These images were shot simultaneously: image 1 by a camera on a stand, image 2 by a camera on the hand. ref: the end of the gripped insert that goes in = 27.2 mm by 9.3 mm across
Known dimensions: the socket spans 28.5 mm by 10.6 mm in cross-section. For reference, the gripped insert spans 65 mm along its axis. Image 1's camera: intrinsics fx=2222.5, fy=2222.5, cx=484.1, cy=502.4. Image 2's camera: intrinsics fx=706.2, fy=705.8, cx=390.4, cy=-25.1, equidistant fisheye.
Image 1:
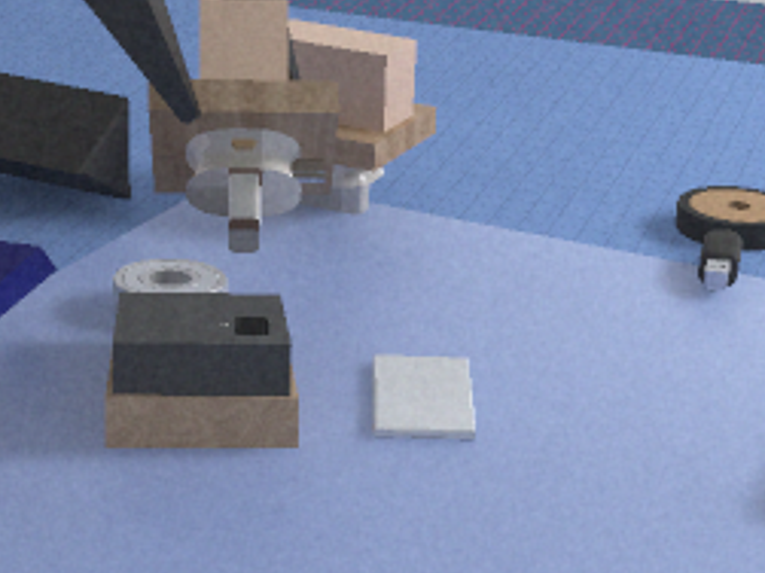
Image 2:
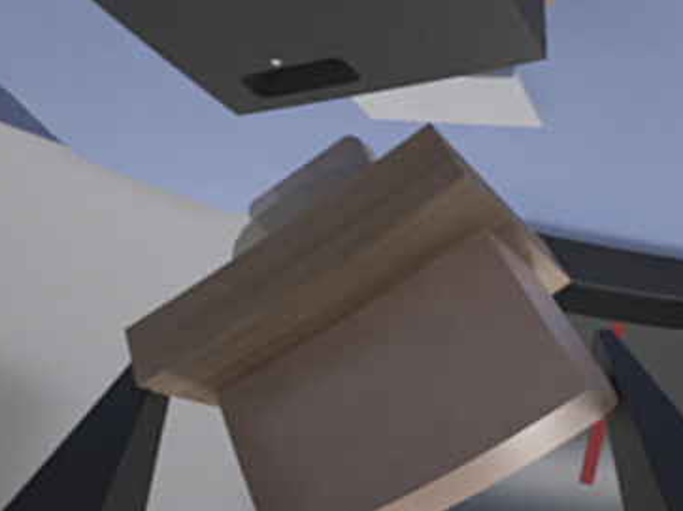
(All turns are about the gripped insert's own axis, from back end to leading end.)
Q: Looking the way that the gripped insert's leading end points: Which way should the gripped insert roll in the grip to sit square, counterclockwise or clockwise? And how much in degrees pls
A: 30° clockwise
